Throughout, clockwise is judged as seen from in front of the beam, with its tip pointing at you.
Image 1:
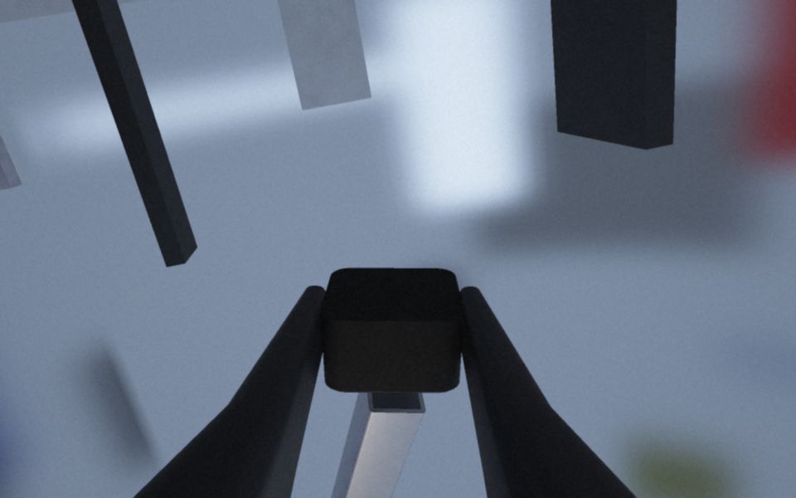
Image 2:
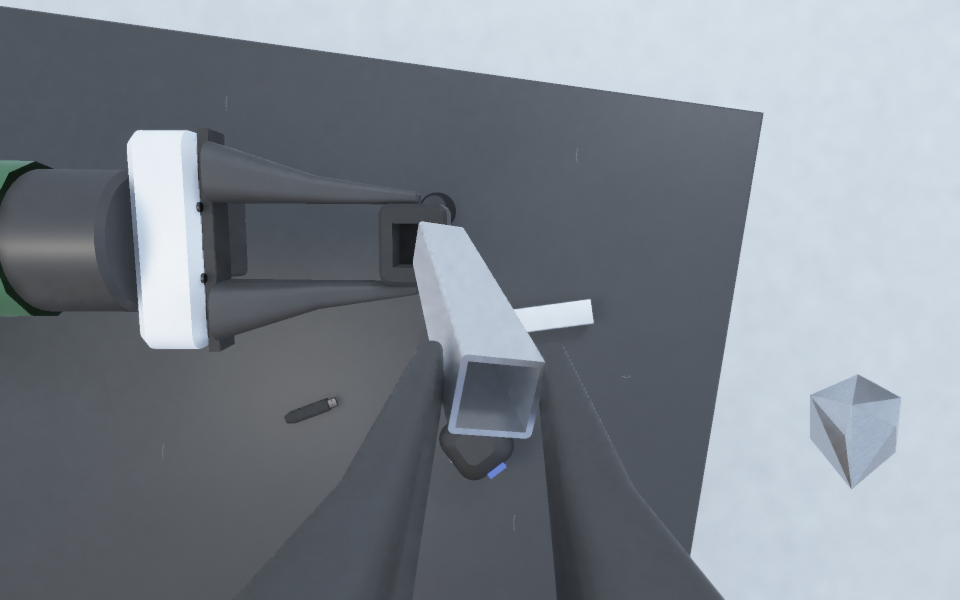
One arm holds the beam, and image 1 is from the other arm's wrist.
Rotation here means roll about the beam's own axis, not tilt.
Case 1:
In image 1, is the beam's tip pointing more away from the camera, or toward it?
toward
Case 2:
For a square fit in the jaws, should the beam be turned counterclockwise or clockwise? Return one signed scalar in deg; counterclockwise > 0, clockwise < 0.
-10.6
